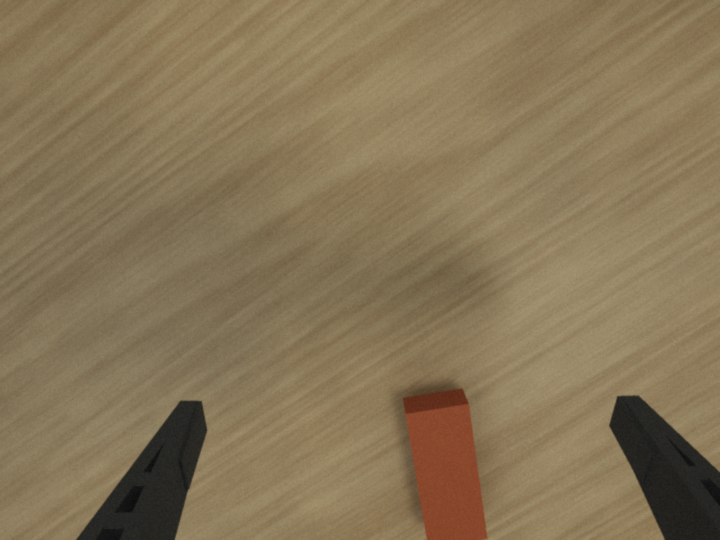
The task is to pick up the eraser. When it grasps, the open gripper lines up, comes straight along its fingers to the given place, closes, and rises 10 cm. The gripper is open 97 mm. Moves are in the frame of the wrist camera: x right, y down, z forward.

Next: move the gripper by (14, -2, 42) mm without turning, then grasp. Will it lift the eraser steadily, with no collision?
No

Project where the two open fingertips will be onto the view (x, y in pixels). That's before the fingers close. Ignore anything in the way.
(286, 373) and (597, 369)

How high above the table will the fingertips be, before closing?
15 mm
